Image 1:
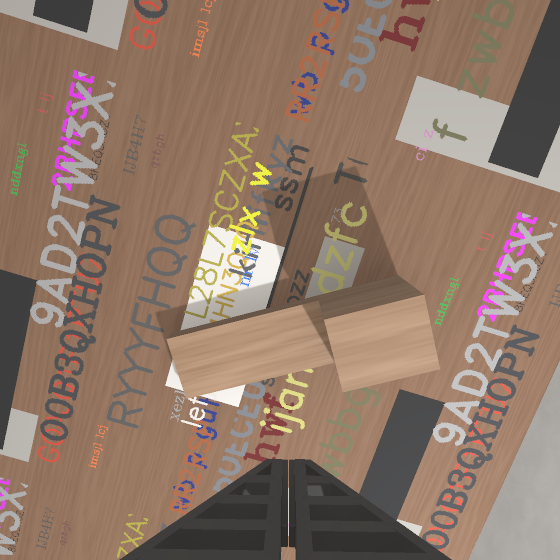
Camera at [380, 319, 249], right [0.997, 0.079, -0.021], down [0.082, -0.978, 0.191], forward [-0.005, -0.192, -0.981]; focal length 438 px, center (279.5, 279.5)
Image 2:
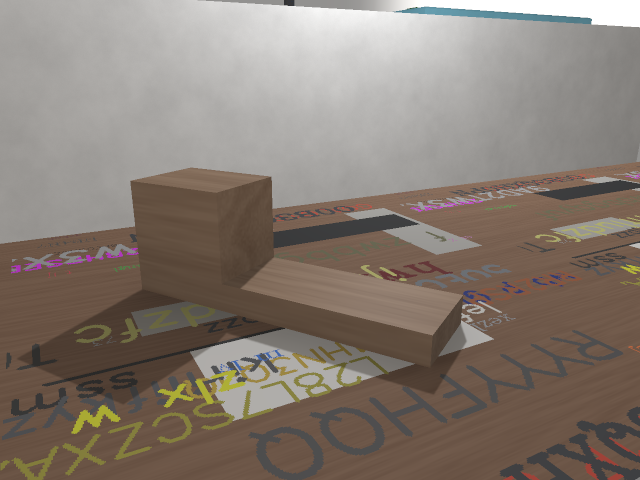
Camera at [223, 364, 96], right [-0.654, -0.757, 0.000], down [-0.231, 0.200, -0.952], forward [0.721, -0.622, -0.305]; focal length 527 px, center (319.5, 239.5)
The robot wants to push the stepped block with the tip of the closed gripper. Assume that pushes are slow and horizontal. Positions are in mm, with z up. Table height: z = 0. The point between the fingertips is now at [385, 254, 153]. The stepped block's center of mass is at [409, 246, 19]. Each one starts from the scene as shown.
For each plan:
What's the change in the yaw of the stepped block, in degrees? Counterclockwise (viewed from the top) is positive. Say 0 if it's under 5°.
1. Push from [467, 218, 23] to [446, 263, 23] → 24
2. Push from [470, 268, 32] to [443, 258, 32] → 0
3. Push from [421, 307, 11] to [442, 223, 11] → -36
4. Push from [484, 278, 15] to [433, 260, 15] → 0
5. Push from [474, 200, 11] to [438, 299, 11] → 53
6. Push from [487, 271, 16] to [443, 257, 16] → 0
